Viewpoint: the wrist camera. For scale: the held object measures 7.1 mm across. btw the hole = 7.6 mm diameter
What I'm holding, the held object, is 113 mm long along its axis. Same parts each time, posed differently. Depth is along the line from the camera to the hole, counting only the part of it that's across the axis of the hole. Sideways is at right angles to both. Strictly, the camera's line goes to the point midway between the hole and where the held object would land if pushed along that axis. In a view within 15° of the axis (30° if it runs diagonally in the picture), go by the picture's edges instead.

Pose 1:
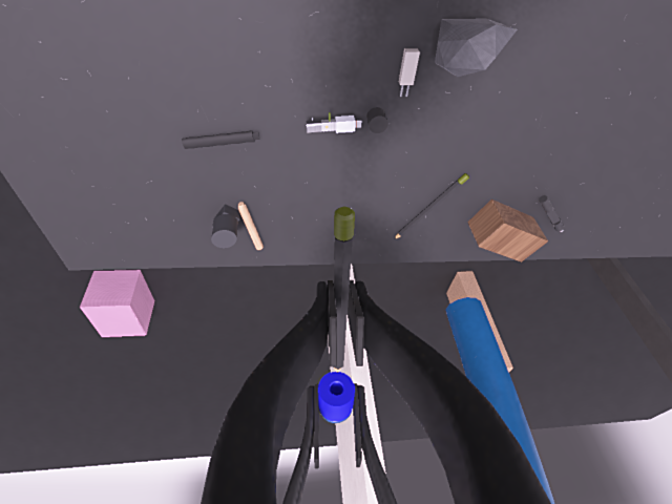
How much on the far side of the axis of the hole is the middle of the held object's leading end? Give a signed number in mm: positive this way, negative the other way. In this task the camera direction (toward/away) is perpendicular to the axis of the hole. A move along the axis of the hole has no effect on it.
0.0
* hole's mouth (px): (336, 388)

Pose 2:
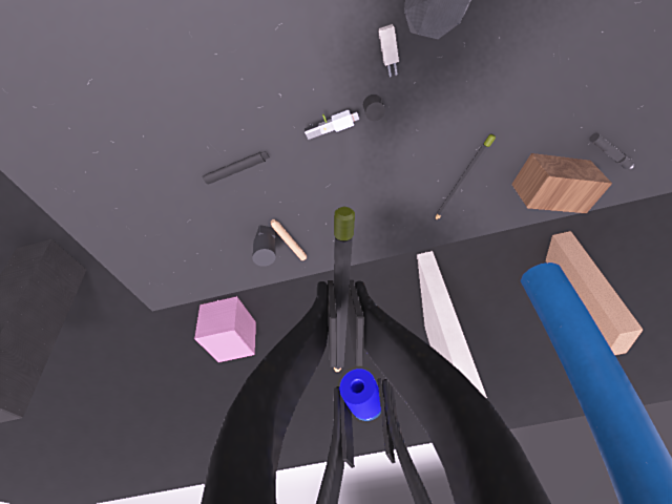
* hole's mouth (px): (357, 386)

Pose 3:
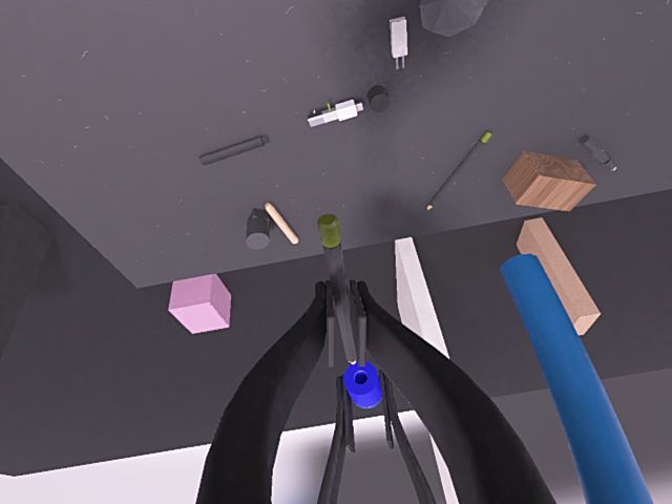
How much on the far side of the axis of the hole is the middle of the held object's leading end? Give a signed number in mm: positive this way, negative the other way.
-3.0
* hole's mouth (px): (360, 377)

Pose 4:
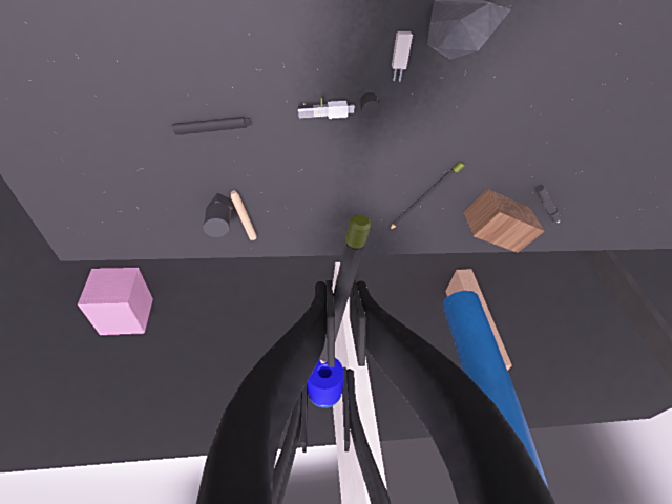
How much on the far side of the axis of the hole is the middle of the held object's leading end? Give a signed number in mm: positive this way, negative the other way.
+0.1
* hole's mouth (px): (325, 371)
